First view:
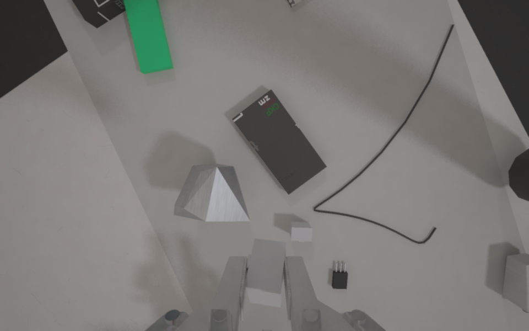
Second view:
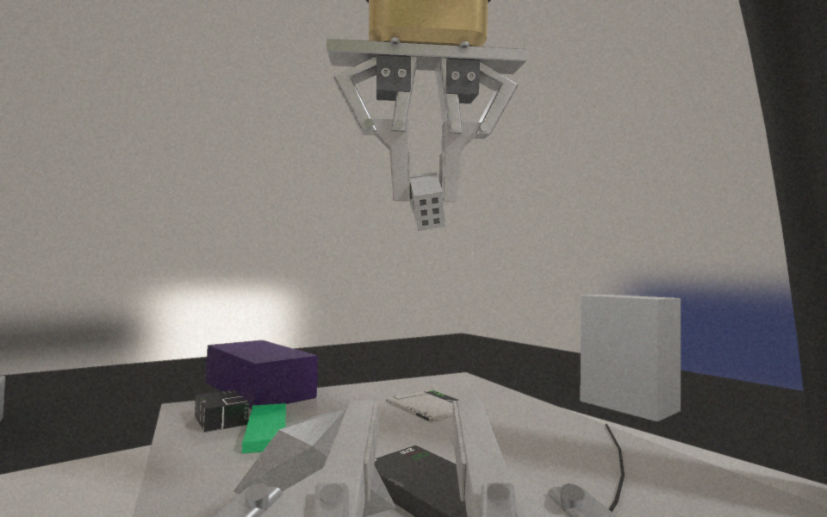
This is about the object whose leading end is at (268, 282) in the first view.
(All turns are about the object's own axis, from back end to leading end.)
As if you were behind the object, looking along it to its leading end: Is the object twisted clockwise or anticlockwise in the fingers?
Clockwise

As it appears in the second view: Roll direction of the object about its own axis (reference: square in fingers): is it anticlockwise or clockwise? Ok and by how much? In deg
9.3° anticlockwise

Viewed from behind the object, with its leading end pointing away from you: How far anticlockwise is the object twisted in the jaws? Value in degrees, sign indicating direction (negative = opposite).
-9.3
